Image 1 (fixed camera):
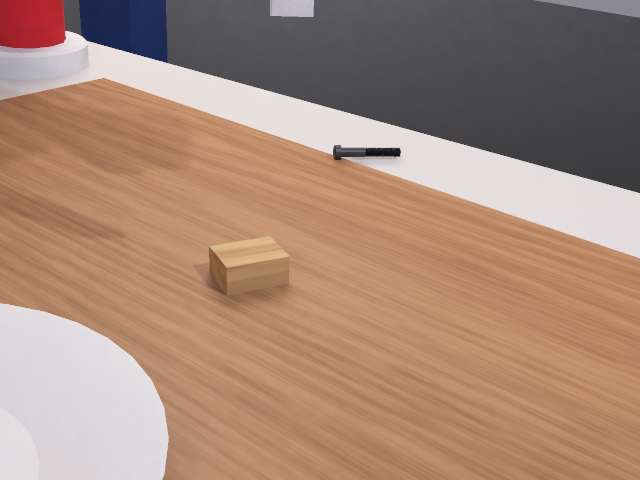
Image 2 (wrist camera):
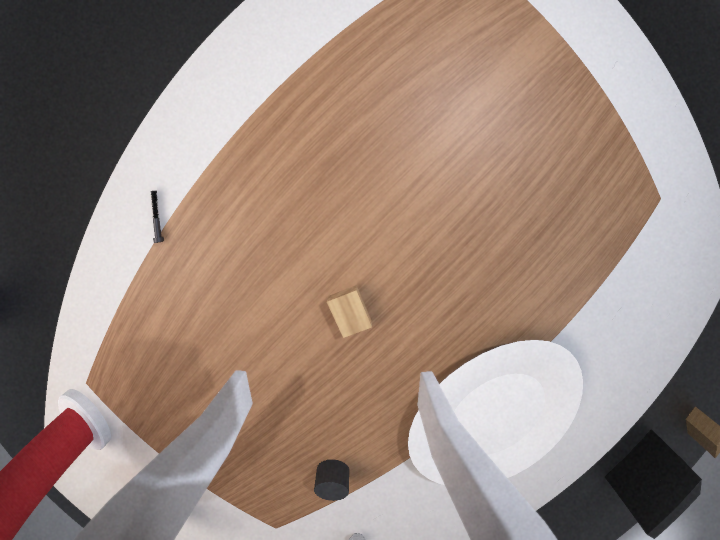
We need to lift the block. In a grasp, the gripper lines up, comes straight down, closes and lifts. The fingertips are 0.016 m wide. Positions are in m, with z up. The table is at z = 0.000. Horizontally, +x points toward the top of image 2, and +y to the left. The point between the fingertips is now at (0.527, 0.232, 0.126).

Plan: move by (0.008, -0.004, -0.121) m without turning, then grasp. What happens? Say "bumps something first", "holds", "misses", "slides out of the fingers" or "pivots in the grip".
slides out of the fingers
